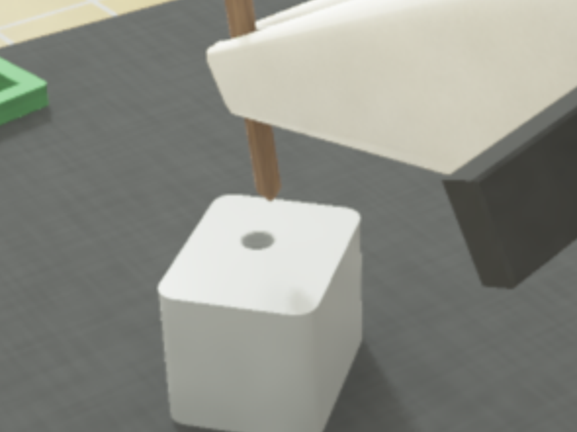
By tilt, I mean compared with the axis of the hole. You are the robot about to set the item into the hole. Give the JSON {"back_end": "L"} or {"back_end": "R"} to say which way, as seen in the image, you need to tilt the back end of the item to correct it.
{"back_end": "R"}
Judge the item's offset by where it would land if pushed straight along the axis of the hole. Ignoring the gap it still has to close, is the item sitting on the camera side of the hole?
Yes
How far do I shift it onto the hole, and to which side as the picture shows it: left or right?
3.1 mm to the left
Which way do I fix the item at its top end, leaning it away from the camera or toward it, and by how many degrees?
Away from the camera, 4°
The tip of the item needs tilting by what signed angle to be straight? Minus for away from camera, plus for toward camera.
+4°
